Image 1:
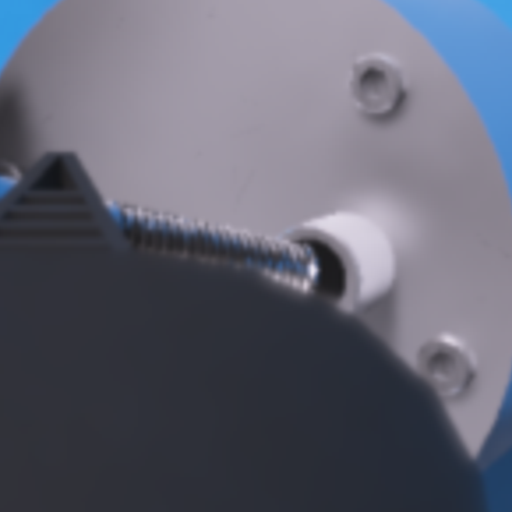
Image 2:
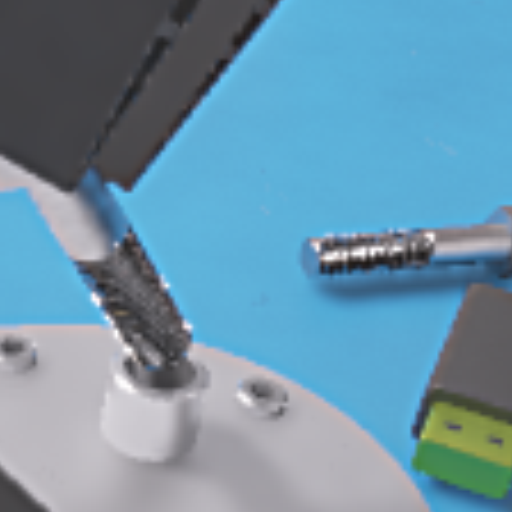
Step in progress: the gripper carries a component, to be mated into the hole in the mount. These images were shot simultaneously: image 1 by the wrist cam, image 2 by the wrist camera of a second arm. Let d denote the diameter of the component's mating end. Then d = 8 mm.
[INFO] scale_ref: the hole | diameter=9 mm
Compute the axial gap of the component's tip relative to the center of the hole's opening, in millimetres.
3.4 mm
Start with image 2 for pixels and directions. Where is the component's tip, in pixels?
(162,345)
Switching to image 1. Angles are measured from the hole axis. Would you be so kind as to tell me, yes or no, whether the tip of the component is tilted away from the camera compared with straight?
No
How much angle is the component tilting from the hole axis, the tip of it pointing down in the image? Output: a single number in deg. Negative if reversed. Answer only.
26
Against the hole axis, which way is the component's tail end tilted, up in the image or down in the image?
up
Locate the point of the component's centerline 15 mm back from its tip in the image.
(183,255)
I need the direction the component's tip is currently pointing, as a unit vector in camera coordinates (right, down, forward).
[0.80, 0.18, 0.58]
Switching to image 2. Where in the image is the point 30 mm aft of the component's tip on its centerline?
(77,203)
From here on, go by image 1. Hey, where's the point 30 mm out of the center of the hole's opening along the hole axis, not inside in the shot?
(174,326)
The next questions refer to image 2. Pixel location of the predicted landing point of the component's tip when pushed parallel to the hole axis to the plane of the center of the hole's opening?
(158,367)
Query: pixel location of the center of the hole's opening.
(160,368)
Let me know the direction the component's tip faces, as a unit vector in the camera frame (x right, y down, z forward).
[0.41, 0.49, 0.77]
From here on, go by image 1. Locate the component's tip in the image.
(298,279)
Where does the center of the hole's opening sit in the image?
(310,277)
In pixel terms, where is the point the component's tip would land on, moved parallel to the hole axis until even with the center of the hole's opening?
(311,274)
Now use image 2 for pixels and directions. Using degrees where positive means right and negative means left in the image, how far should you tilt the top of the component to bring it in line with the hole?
23°
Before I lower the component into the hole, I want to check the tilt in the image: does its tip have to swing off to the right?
No
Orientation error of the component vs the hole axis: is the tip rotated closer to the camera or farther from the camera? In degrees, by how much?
farther, 27 degrees
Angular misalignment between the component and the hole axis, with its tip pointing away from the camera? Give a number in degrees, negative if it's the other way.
27
